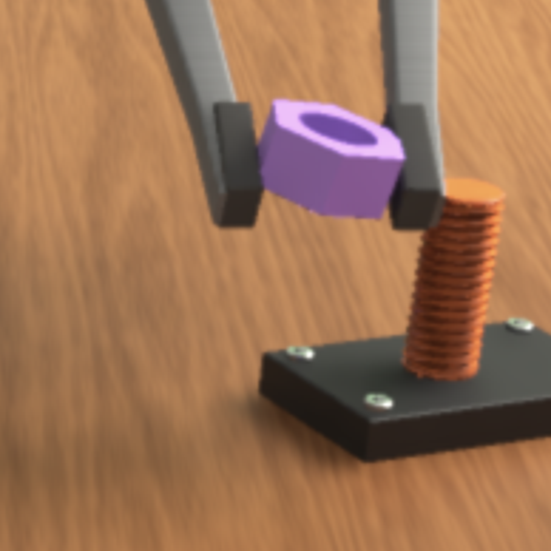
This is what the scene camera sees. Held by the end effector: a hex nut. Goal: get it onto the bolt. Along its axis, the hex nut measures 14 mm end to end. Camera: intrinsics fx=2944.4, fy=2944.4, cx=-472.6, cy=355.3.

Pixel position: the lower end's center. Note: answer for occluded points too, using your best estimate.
(315, 190)
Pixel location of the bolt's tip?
(466, 189)
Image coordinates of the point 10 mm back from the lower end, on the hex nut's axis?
(332, 145)
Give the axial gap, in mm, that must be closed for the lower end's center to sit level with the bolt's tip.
4.5 mm
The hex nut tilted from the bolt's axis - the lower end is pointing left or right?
left
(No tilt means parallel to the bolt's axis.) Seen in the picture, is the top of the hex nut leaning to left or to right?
right
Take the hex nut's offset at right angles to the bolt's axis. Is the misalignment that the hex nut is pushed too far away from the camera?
No
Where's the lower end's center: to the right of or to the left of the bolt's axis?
left
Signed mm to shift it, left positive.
-29.5 mm
